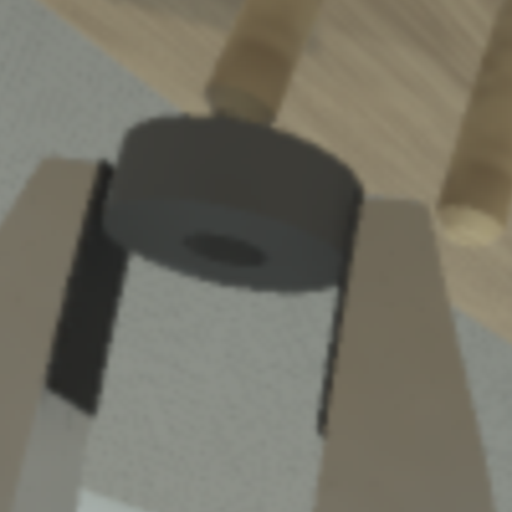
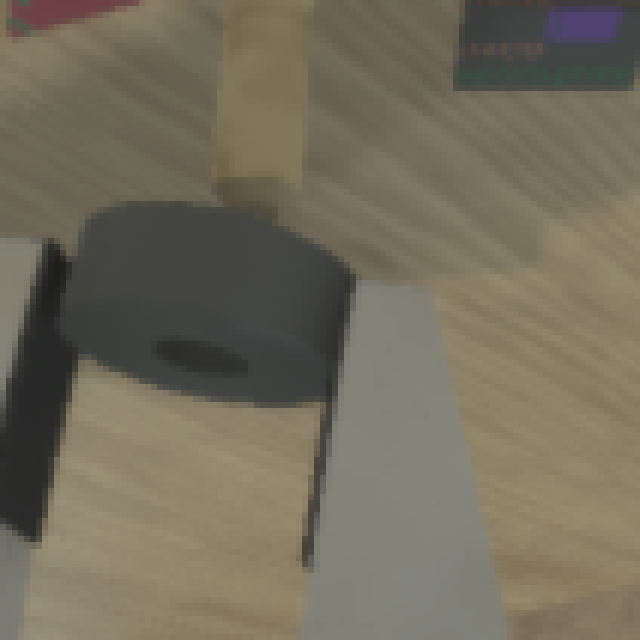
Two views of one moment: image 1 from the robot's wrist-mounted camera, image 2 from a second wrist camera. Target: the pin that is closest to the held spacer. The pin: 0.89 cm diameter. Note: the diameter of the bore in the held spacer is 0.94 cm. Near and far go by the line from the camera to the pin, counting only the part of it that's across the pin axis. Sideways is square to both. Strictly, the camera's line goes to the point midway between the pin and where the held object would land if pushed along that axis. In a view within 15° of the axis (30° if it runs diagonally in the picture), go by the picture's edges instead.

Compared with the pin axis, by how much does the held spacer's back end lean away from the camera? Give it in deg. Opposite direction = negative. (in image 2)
-1
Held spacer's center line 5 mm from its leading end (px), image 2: (209, 314)
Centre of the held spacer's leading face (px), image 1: (242, 170)
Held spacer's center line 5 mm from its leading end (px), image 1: (233, 213)
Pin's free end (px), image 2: (254, 212)
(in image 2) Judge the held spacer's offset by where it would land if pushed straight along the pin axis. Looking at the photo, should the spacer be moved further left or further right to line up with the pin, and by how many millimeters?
Further right, 3 mm
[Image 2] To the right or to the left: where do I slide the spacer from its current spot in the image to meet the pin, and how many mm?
To the right, 3 mm
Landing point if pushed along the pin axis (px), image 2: (223, 211)
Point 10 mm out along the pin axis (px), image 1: (201, 199)
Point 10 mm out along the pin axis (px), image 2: (249, 313)
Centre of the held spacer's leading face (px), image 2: (219, 265)
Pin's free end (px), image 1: (233, 121)
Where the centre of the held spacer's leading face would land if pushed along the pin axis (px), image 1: (258, 128)
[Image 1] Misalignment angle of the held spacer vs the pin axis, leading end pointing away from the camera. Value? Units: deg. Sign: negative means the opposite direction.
0
